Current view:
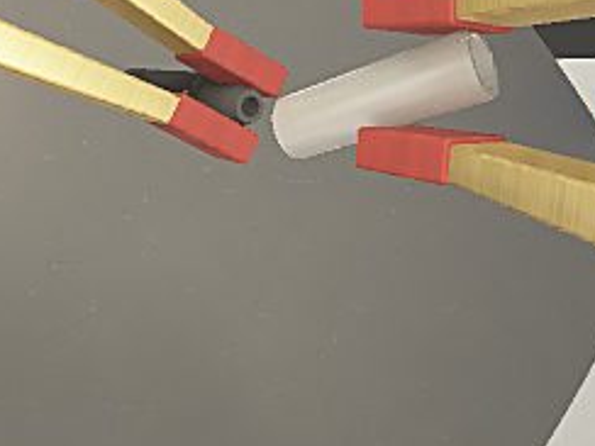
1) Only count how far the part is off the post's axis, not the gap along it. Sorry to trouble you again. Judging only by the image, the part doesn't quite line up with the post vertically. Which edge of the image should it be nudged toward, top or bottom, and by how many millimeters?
Top, 4.0 mm
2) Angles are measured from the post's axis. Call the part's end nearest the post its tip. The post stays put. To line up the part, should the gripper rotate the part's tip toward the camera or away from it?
Rotate the tip 16° away from the camera.
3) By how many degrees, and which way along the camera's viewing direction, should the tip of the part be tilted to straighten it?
16° away from the camera
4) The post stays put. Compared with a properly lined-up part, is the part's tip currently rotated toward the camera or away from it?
The tip is rotated 16° toward the camera.
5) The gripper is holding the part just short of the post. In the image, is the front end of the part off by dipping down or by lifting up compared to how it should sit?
down
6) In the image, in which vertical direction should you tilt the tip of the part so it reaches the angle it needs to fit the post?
Up
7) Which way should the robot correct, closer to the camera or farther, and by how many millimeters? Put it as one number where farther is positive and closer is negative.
-2.6 mm
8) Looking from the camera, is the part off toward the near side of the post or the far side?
Far side
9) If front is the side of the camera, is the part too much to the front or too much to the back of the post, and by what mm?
Too much to the back, 2.6 mm.
